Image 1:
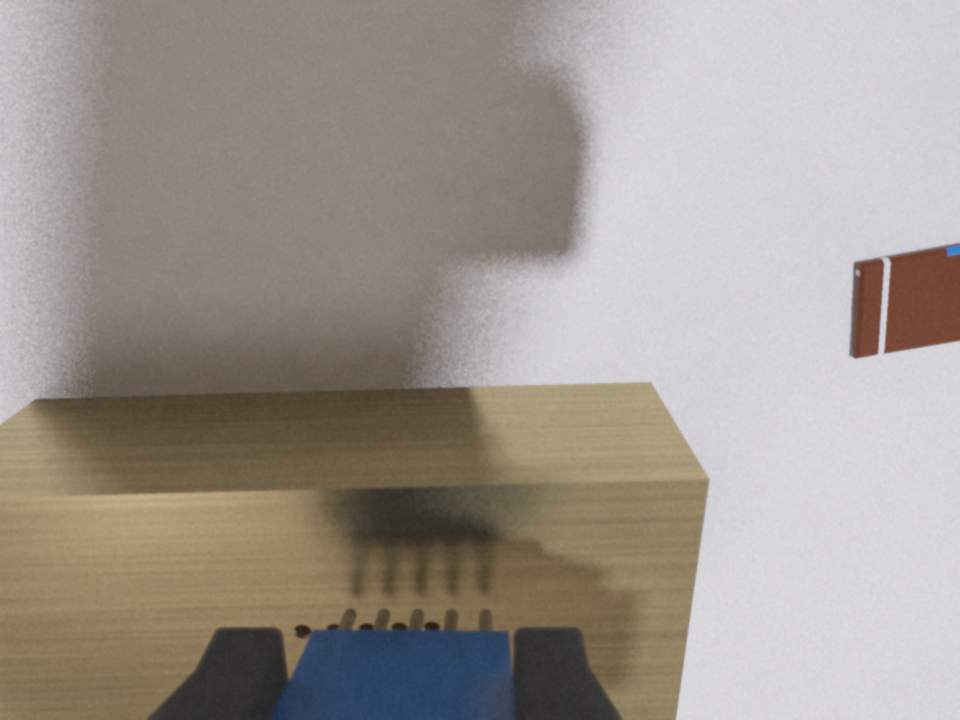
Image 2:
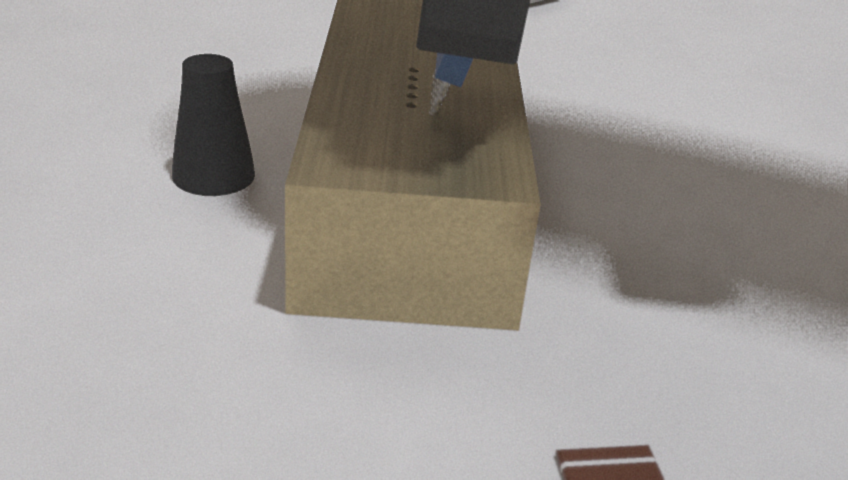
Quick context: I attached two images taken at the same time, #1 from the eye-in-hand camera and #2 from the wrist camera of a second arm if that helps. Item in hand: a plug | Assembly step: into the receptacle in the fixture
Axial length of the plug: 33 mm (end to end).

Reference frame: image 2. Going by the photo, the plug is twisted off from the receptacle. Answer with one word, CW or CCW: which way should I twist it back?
CCW
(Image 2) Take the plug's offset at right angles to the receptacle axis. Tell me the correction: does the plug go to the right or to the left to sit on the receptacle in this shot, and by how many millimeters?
To the left, 5.3 millimeters
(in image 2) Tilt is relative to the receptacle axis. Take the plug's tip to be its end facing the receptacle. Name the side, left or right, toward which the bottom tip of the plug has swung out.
left
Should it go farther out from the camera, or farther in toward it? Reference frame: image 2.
Farther out from the camera, 8.4 mm.
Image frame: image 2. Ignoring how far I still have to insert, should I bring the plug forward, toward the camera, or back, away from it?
I should bring it back.
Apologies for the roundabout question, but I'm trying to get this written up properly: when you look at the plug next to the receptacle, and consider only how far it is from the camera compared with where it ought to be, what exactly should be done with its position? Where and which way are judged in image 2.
Move it farther from the camera
